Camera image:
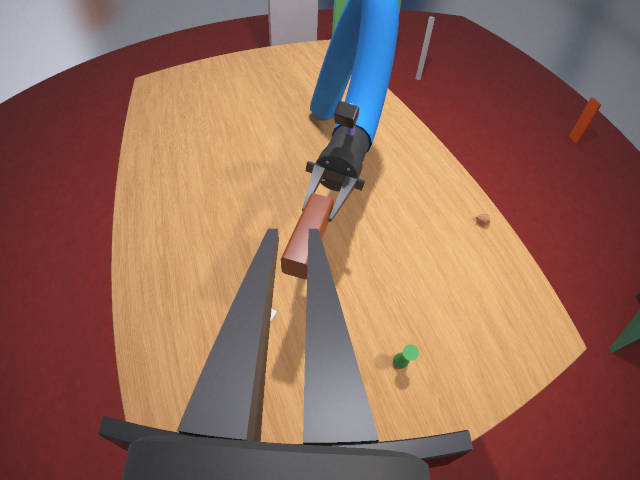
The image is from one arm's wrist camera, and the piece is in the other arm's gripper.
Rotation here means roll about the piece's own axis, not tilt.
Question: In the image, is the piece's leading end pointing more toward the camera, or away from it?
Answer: toward
